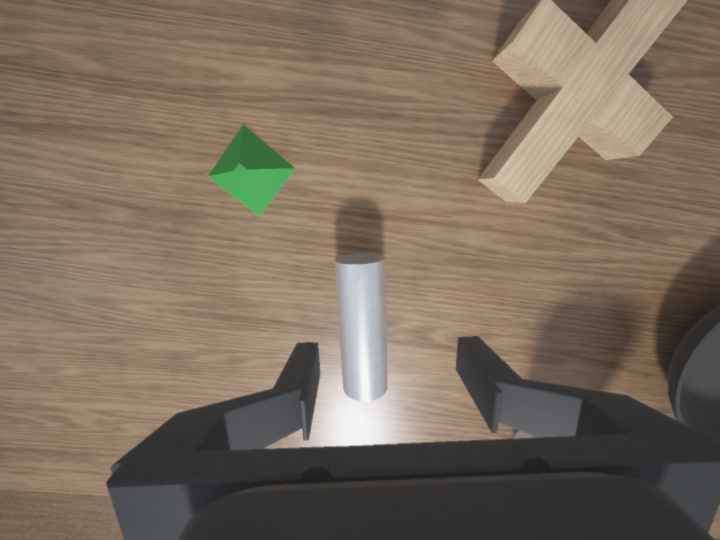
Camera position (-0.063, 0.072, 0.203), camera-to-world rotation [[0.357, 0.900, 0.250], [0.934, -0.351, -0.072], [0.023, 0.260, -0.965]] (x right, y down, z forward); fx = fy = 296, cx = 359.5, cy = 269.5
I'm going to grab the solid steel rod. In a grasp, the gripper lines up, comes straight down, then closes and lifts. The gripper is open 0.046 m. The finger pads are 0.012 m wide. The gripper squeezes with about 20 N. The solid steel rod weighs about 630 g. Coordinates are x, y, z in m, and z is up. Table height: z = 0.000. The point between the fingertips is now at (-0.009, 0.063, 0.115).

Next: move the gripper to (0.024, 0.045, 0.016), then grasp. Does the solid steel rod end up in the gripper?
Yes

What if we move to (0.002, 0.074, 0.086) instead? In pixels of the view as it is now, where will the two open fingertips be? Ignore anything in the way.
(358, 336) and (463, 332)

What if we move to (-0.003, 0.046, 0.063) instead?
(303, 322) and (393, 319)

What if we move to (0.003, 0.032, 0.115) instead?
(252, 416) and (382, 411)

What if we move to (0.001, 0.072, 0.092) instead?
(352, 340) and (463, 336)

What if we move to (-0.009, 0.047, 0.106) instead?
(281, 359) and (407, 355)

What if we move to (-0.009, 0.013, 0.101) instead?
(204, 380) and (321, 376)

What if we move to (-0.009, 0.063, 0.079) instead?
(328, 314) and (429, 311)

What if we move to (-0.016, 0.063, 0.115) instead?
(311, 340) and (450, 335)
